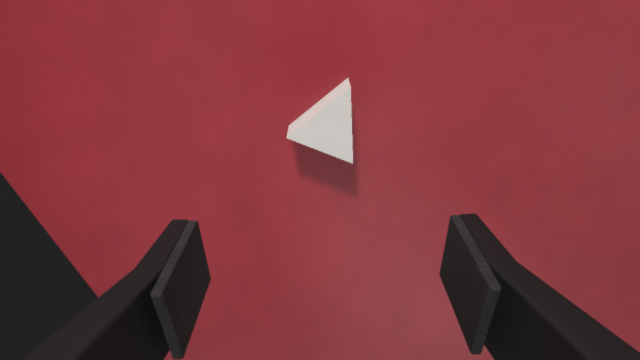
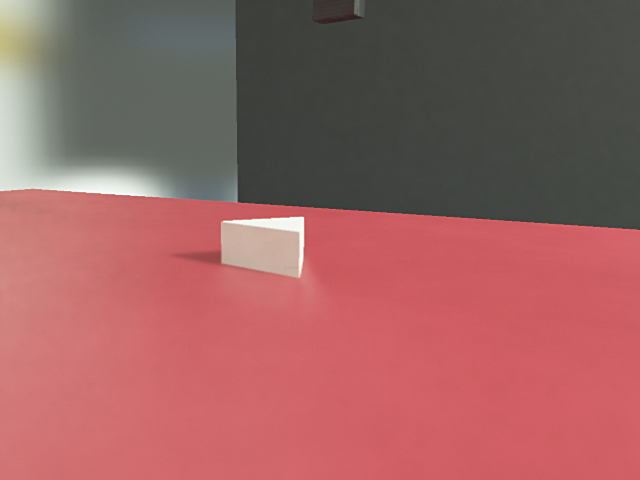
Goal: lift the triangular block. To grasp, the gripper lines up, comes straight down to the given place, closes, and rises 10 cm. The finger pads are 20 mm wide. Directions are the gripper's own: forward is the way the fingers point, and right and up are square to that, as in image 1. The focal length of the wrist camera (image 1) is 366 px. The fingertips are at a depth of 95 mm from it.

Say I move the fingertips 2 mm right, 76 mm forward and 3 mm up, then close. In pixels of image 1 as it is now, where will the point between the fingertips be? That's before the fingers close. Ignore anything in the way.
[325, 126]

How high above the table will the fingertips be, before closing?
13 mm

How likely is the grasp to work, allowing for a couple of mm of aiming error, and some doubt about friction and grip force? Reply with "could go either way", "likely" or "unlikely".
could go either way

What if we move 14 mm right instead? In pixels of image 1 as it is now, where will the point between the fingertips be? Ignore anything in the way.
[378, 245]

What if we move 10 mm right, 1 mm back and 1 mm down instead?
[364, 252]

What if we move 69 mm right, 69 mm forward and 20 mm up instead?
[495, 90]
